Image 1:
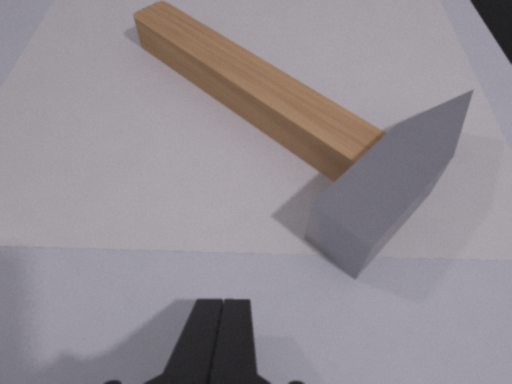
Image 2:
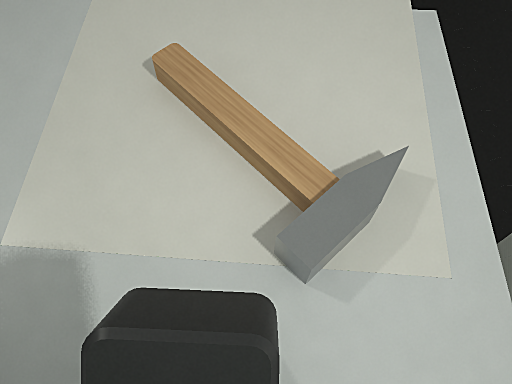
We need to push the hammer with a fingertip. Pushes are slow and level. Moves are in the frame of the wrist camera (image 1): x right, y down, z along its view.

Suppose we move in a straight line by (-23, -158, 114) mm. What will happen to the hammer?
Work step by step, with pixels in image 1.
The push goes from (223, 320) to (202, 21).
In image 1, it goes mostly up.
The center of mass is at (376, 170).
The push's line passes left of the center of mass.
Pushing up, left of the center of mass, turns it clockwise.
Answer: It slides, and turns clockwise by about 15° (seen from above).
